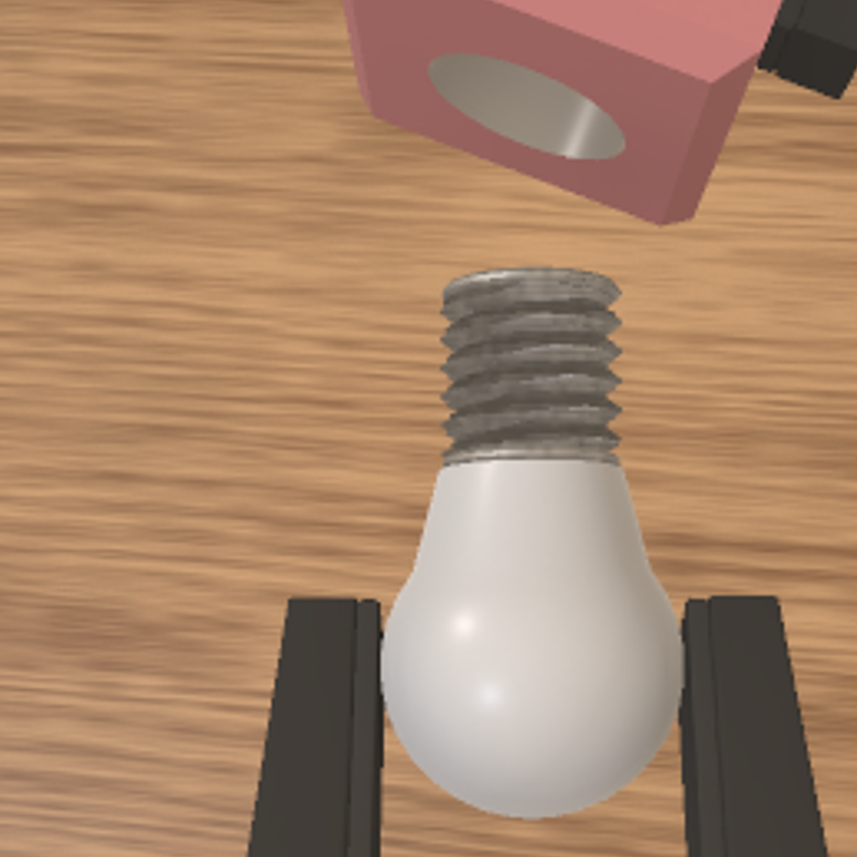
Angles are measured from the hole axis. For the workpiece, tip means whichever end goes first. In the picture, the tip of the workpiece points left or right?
left

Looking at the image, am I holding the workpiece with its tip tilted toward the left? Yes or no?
Yes

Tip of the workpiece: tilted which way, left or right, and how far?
22° to the left

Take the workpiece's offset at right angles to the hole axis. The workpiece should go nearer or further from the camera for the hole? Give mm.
Nearer, 4 mm.

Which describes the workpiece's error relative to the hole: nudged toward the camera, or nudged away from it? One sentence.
It's nudged away from the camera.

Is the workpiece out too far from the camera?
Yes

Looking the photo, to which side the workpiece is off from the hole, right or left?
Right

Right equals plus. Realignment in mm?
-5 mm

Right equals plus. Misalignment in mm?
5 mm
